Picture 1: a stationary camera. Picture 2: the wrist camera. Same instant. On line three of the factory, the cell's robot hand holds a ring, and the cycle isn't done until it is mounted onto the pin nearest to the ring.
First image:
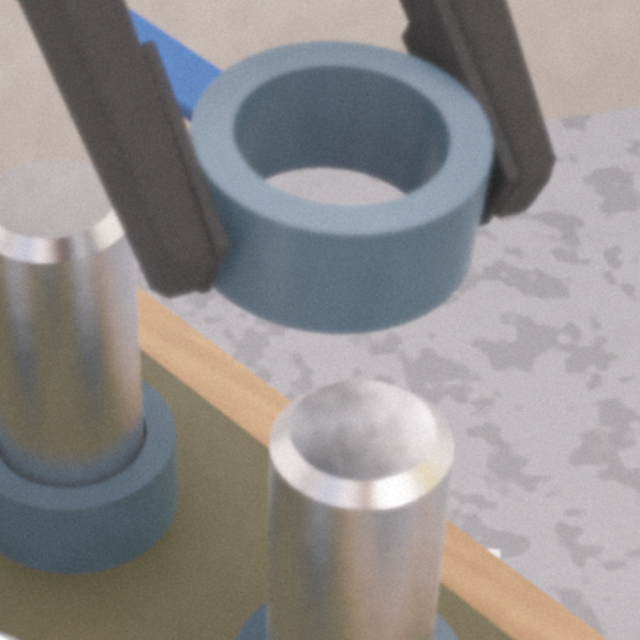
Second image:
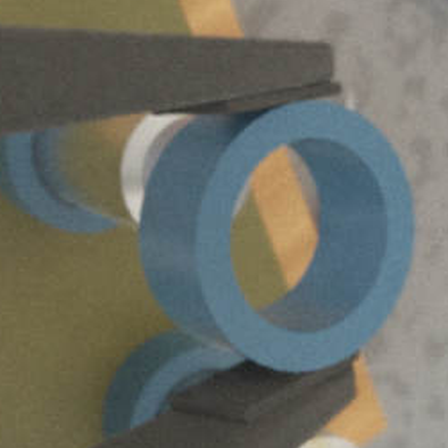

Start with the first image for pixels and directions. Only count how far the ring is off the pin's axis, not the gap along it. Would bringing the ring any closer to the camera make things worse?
No

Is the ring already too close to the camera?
No

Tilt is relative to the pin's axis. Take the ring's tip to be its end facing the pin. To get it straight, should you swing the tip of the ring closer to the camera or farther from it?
closer

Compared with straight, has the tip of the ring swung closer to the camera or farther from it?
farther

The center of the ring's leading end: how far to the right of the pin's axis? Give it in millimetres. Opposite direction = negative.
-4.3

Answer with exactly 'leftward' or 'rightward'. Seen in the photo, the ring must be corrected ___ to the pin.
rightward
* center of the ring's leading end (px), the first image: [329, 235]
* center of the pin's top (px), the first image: [362, 429]
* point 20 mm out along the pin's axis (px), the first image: [371, 282]
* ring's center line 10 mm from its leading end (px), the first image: [338, 155]
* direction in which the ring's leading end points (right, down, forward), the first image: [-0.02, 0.64, 0.77]
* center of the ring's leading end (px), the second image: [247, 221]
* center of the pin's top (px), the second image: [195, 172]
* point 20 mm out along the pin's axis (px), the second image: [267, 190]
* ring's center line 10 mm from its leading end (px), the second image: [297, 231]
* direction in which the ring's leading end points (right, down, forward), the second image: [-0.55, 0.04, 0.83]
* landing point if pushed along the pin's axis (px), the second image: [164, 196]
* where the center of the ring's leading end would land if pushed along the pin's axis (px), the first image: [322, 408]

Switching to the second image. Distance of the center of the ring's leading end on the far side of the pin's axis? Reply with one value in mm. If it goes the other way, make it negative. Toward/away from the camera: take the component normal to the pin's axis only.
-3.3

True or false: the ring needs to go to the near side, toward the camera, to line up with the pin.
False

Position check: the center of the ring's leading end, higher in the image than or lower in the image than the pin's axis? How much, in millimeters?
4.0 mm lower
